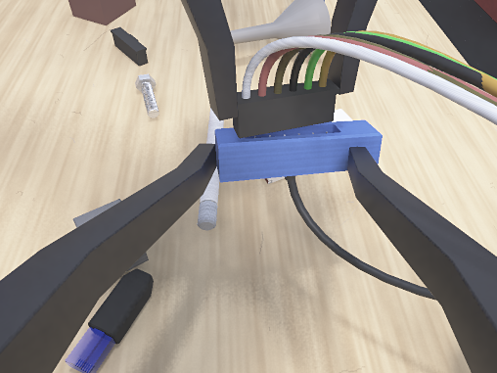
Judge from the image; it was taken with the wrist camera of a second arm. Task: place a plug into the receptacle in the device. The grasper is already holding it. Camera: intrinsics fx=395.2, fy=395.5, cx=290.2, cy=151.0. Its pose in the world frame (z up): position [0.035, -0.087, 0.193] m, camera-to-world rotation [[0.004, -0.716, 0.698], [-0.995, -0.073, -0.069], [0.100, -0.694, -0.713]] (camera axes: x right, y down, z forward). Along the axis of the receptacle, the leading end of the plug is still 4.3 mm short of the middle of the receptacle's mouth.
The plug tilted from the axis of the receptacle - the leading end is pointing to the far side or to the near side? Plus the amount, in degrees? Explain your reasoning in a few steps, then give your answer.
If it were straight, the plug would be seen about 68° from end-on
It's seen about 58° from end-on
Its rear end leans 68 - 58 = 10° to the near side, so its leading end points to the far side
Answer: Far side, 10°
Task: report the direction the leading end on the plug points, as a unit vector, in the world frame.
[-0.18, -0.07, -0.98]
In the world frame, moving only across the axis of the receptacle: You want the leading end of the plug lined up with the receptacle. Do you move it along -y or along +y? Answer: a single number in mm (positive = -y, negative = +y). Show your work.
Move right ≈ 3.1 mm, along [-0.02, -1.00, 0.07]
Move to the far side ≈ 3.9 mm, along [0.94, -0.04, -0.34]
y: 3.1 × -1.0 + 3.9 × -0.04 = -3.3 mm
Answer: +3.3
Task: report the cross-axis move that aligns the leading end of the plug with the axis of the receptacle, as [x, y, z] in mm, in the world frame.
[3.6, -3.2, -1.1]
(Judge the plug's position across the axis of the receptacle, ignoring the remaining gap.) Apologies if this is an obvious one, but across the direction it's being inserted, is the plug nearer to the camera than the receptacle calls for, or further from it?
nearer
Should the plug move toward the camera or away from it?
away
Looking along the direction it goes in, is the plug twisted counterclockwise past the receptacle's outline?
Yes.
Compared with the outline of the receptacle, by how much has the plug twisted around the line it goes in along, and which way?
Anticlockwise, 7°.
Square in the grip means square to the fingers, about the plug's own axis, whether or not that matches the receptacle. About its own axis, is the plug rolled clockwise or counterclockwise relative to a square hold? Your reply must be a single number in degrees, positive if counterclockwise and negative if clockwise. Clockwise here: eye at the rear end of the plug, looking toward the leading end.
-5
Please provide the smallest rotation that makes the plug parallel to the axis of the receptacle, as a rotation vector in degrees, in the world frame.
[0, 10, -1]
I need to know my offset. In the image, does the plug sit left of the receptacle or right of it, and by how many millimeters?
Left of it, 3.1 mm
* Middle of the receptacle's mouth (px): (291, 131)
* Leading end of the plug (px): (284, 124)
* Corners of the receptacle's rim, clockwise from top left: (241, 129), (334, 124), (341, 132), (244, 138)
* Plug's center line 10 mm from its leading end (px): (285, 101)
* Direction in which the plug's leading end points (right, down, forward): [-0.03, 0.81, 0.58]
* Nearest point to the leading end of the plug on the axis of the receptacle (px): (292, 121)
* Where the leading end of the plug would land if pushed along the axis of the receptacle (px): (284, 134)
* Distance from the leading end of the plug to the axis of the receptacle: 5.0 mm
